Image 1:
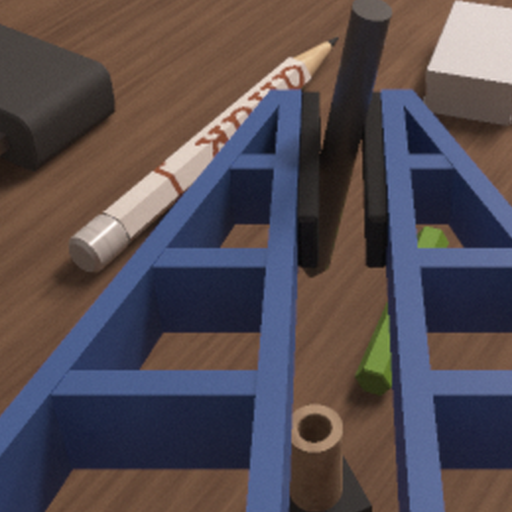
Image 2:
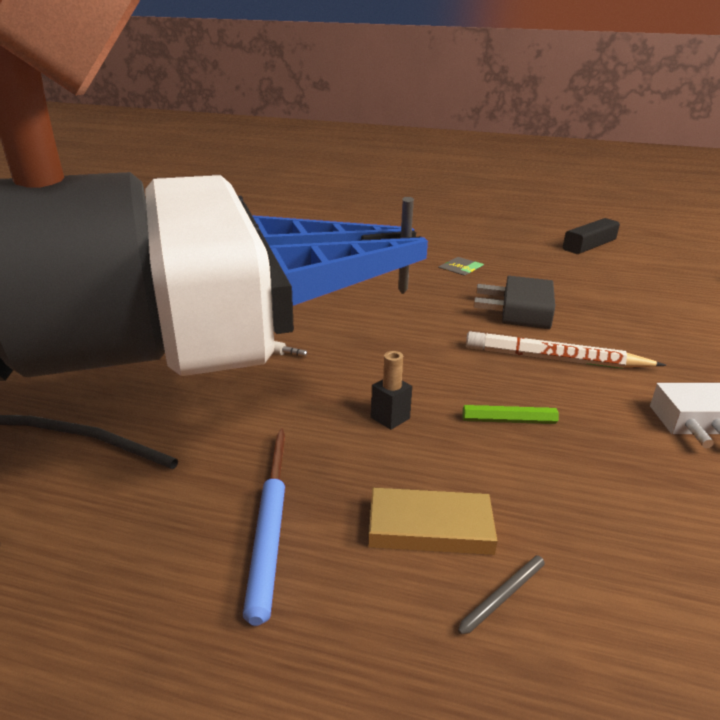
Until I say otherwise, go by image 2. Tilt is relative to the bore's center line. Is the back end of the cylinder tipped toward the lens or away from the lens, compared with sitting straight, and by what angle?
Toward the lens, 10°

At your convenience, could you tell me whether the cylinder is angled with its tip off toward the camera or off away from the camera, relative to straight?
Away

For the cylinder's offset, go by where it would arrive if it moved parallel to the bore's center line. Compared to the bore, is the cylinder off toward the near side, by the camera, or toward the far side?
Toward the far side, 1.0 mm.

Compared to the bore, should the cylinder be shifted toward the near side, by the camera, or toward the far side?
Toward the near side, 1.0 mm.

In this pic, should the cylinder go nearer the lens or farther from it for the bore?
Nearer

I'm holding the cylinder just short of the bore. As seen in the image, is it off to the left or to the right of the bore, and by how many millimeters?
To the right, 2.3 mm

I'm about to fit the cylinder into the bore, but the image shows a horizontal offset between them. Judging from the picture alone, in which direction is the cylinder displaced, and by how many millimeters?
Right, 2.3 mm.

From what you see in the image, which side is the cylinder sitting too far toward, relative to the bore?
The right
